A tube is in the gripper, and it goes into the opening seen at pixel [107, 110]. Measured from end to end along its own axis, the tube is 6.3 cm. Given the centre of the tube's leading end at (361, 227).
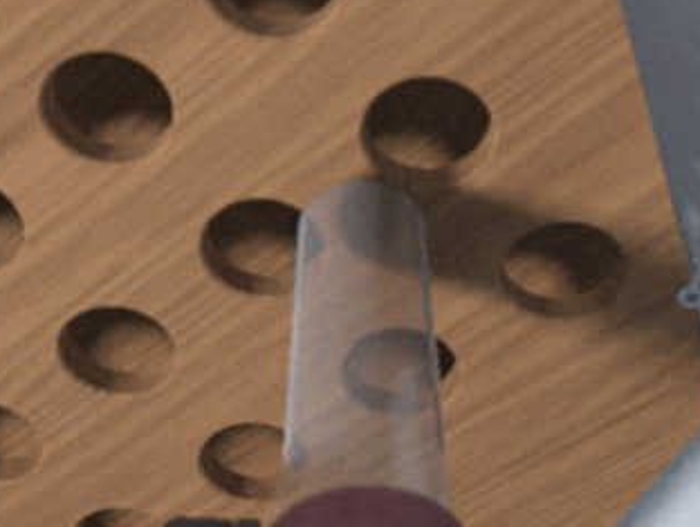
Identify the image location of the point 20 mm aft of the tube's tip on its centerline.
(363, 326)
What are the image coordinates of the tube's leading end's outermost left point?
(307, 216)
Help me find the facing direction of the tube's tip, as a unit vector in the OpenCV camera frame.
[-0.01, -0.42, 0.91]
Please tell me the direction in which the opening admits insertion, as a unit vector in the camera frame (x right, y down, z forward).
[0.03, -0.43, 0.90]
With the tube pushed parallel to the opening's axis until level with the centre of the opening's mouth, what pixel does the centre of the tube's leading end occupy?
(362, 209)
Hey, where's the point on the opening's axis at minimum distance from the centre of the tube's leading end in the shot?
(100, 126)
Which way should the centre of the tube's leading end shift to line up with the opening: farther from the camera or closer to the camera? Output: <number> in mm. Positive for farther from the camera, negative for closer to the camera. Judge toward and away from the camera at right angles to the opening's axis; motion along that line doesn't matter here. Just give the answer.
-6.9
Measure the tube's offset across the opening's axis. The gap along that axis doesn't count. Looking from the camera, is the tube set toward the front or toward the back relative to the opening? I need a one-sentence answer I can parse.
It is set toward the back.
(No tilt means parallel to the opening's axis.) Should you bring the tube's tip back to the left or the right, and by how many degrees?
The right, 2°
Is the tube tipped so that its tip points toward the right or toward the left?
Its tip points toward the left.
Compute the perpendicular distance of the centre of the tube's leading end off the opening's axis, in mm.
39.1
